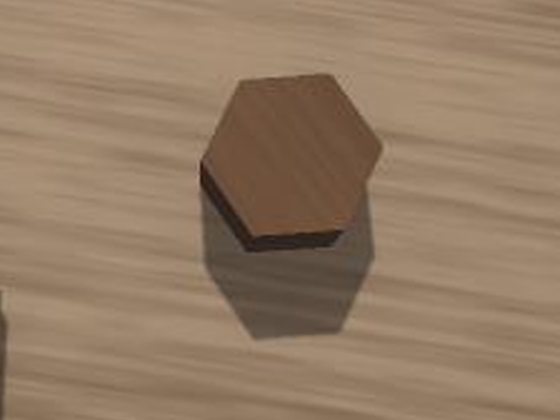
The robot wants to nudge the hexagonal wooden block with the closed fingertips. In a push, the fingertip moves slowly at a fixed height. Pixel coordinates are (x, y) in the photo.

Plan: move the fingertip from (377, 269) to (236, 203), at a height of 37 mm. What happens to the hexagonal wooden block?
It slides, and turns clockwise by about 40° (seen from above).
